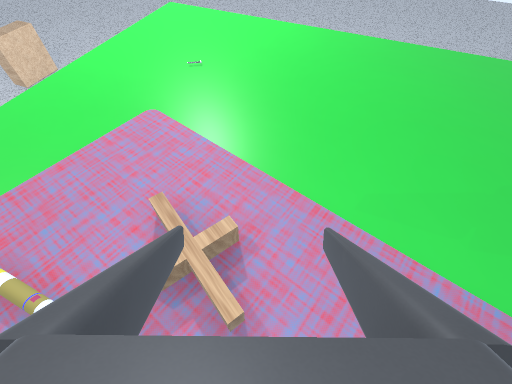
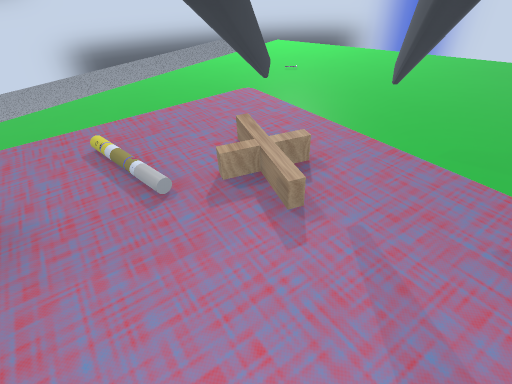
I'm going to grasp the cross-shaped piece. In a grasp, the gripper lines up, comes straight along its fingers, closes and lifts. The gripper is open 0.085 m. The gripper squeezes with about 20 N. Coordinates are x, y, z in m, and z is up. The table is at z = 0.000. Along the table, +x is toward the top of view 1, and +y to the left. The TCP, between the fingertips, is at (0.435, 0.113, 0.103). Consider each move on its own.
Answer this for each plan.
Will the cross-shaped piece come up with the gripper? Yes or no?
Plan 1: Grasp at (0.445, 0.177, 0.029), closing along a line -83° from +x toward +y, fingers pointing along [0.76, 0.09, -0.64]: No
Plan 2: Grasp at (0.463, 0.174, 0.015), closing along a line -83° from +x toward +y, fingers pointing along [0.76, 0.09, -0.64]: Yes
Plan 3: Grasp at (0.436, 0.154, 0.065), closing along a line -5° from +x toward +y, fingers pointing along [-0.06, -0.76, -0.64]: No
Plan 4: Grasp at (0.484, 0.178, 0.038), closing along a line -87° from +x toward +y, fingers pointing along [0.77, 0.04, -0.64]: No
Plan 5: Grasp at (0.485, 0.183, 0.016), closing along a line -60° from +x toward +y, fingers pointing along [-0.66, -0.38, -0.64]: Yes
